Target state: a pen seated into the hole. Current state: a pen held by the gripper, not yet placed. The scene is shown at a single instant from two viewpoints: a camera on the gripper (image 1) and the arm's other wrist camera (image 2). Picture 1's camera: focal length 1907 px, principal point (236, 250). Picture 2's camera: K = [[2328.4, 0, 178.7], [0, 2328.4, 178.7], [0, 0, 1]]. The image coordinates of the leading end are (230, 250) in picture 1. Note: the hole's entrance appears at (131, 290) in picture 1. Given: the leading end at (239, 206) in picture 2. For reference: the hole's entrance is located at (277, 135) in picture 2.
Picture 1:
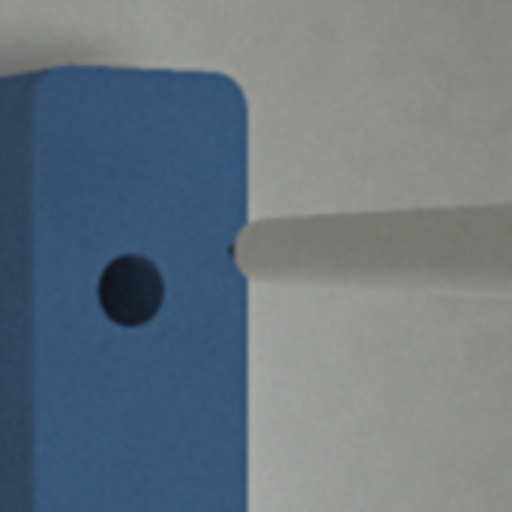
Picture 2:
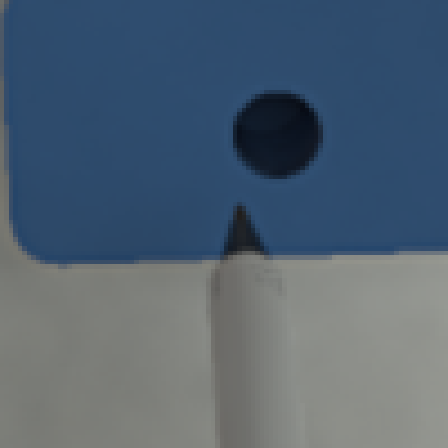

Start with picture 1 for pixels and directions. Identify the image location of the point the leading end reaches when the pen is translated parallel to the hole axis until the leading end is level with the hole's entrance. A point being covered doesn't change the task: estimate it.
(123, 249)
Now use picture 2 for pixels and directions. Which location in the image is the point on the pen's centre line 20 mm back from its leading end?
(249, 309)
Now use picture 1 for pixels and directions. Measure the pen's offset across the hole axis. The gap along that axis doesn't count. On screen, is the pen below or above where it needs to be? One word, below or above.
above
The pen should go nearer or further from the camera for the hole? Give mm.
Further, 1 mm.
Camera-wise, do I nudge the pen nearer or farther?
farther
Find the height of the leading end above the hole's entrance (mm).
29
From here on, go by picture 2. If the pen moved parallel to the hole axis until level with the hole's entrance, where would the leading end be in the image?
(227, 147)
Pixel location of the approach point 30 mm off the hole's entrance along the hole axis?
(296, 196)
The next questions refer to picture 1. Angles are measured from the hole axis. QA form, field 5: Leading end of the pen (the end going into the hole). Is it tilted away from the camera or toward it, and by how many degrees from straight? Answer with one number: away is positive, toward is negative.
15°
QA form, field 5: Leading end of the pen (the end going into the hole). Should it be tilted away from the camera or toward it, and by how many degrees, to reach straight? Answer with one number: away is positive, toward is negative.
-15°
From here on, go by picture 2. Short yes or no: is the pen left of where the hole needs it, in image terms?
Yes
